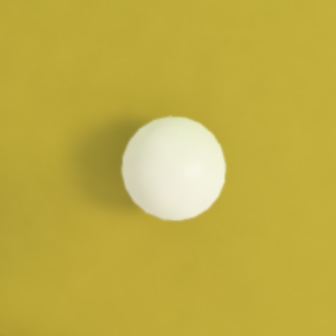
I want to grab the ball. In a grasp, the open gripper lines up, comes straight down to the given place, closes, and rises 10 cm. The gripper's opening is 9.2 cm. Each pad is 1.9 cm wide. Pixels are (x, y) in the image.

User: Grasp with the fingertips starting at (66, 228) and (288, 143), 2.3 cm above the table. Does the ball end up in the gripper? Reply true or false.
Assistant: true
